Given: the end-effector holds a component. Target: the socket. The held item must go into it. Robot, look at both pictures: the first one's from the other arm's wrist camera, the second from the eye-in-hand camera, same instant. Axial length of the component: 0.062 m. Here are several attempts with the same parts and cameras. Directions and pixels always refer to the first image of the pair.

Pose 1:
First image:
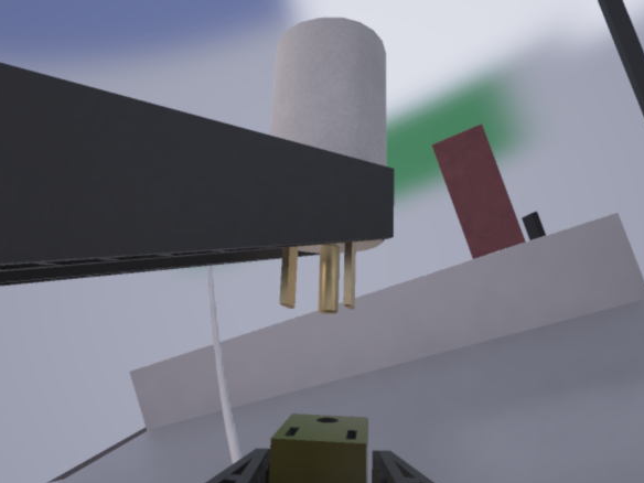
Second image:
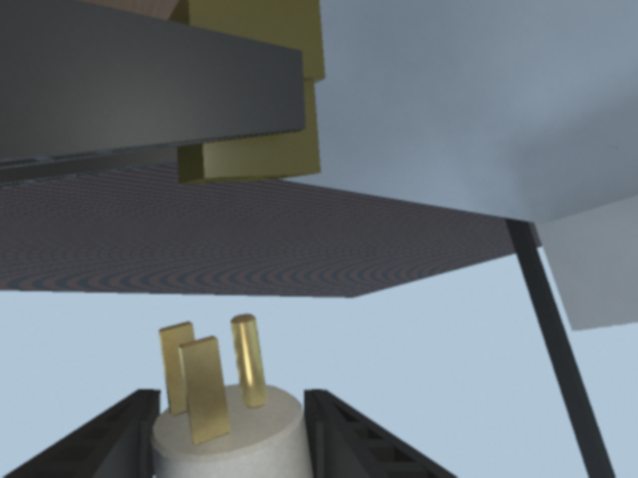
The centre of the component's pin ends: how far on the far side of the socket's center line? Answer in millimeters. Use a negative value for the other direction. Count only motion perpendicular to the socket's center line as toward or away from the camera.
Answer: -7.9
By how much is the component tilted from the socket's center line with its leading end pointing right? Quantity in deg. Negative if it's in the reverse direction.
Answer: -0.7
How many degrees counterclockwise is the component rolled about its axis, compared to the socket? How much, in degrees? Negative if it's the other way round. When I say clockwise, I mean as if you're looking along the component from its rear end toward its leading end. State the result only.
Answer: -4.3
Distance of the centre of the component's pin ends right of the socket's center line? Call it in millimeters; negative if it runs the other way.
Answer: -1.0
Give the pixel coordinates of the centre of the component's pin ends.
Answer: [322, 310]

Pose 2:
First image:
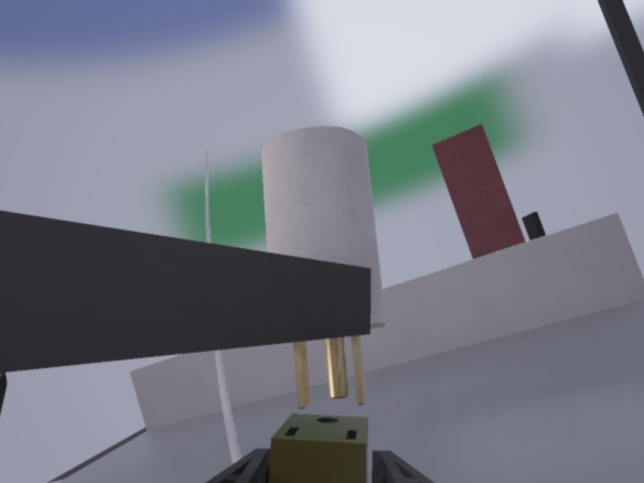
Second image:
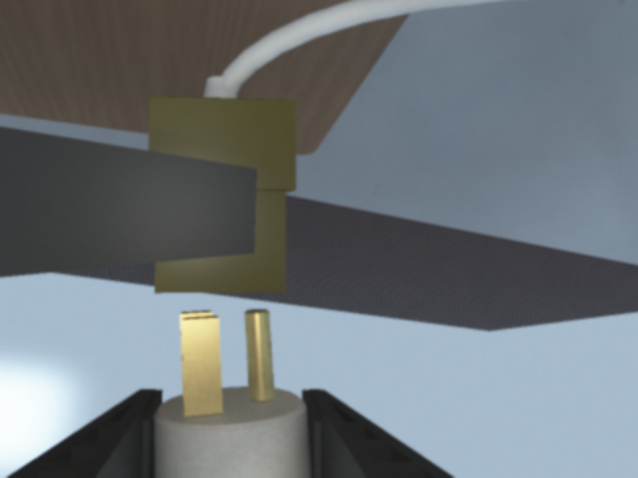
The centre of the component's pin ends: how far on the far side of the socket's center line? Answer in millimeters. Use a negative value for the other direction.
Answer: 1.4
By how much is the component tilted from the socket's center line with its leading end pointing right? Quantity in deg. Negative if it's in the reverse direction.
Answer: 6.2
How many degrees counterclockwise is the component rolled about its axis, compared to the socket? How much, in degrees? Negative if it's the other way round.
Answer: -2.5
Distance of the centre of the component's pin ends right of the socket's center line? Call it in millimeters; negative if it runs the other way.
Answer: 2.5
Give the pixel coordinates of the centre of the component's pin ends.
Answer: [336, 401]

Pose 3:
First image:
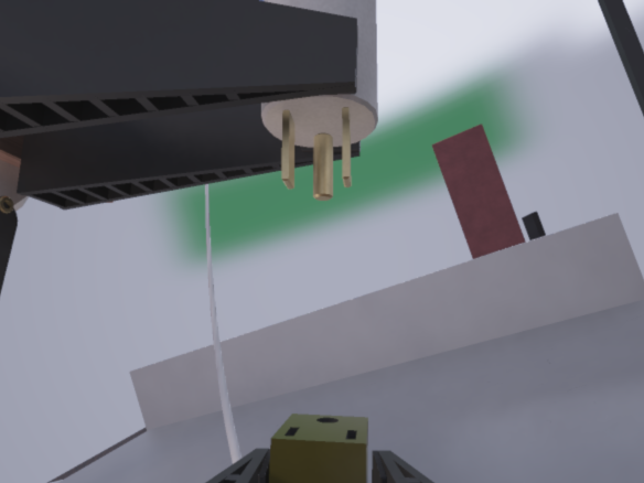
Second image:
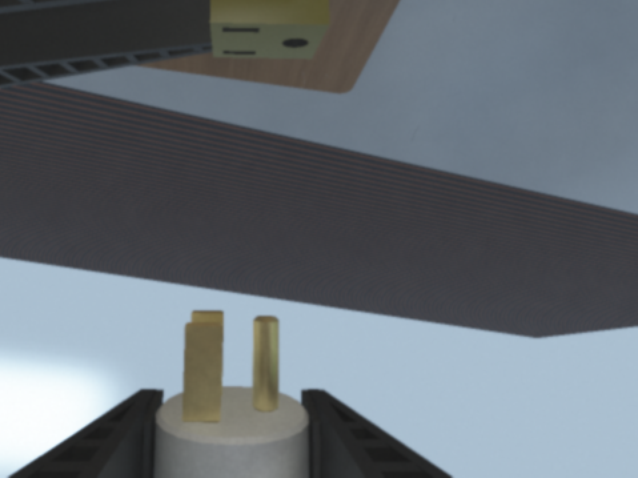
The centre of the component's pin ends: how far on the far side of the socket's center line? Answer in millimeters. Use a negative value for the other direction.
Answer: -5.5
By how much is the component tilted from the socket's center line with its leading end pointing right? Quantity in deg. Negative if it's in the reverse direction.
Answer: 1.2
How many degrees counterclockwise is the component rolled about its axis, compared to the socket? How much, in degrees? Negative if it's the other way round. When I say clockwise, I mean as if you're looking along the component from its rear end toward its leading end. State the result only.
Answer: 0.7
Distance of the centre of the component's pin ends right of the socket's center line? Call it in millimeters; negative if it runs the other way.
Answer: -2.3
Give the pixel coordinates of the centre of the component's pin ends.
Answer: [320, 191]

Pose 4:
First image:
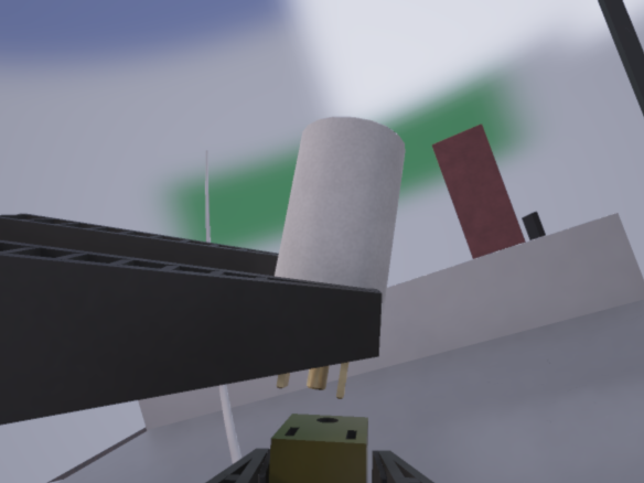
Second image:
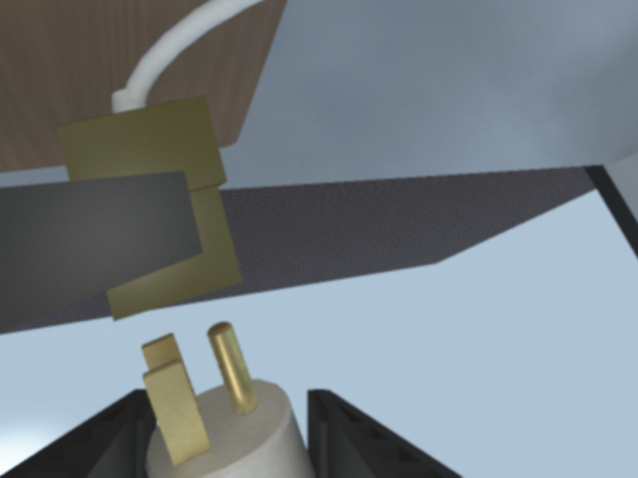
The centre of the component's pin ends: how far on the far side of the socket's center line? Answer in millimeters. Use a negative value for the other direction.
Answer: 0.2
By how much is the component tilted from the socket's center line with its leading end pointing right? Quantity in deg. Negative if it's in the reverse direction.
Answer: -8.1
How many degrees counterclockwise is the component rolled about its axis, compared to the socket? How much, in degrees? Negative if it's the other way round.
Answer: 2.1
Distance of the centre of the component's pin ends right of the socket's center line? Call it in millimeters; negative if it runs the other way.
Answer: -2.8
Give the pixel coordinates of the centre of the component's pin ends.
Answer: [313, 390]

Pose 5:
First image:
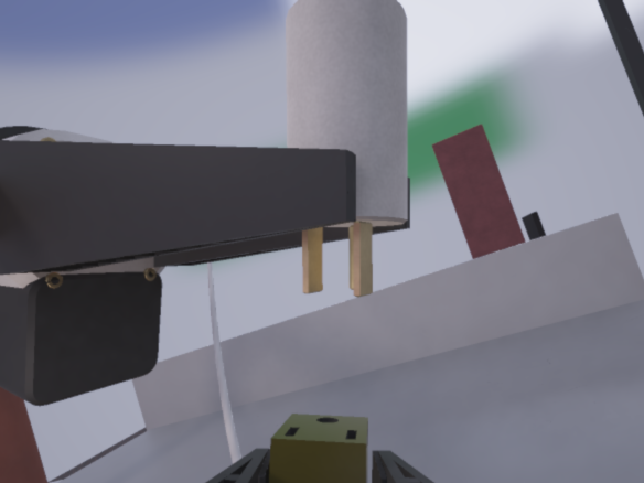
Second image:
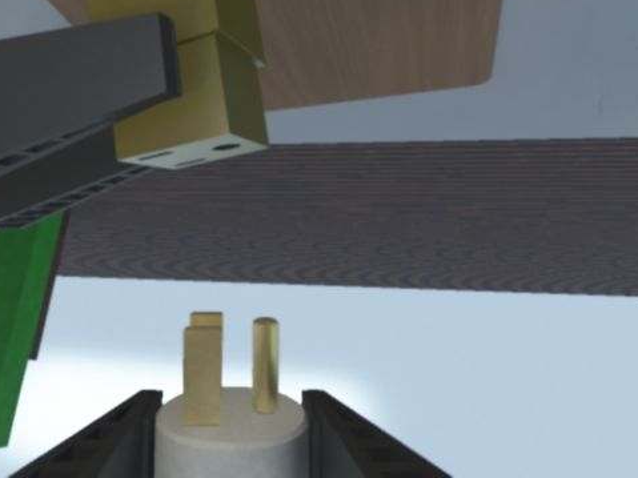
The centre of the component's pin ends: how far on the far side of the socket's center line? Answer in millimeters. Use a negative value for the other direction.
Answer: -0.3
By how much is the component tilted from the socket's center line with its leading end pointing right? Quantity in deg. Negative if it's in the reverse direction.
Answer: 1.5
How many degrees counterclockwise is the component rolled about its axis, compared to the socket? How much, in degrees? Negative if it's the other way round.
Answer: -23.5
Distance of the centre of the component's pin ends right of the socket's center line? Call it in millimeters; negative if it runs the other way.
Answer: 4.7
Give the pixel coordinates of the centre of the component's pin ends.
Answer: [347, 292]

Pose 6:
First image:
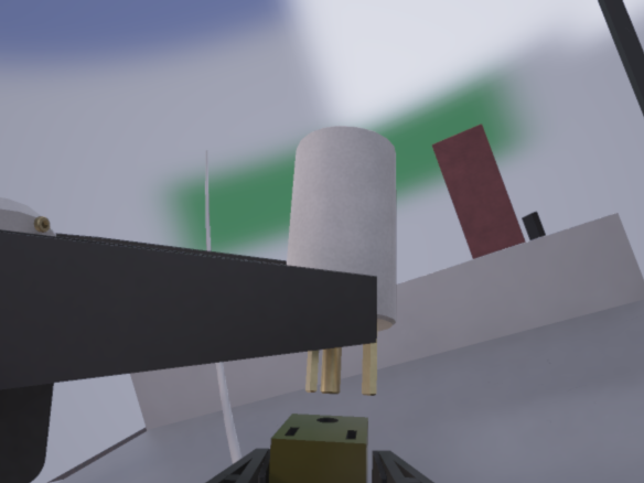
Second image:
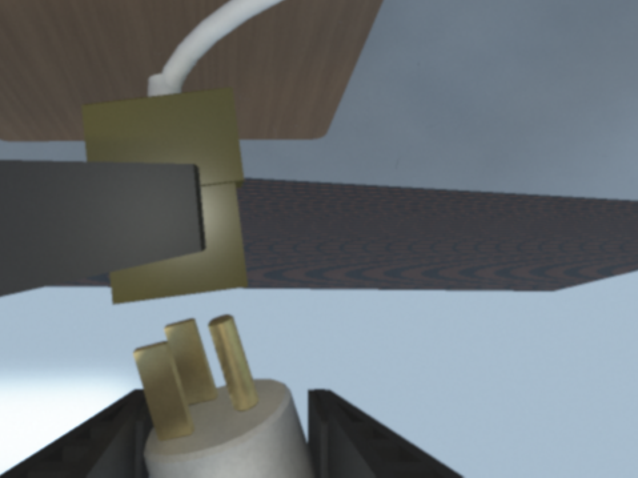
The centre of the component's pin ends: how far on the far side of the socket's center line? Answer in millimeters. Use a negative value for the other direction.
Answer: -0.6
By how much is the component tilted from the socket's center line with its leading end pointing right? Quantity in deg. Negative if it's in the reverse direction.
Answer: -1.5
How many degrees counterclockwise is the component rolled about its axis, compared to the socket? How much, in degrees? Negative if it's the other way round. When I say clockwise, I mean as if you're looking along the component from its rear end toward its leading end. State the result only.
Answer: 17.1
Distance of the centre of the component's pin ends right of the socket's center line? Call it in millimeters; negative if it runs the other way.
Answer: 2.2
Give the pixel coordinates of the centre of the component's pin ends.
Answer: [335, 394]
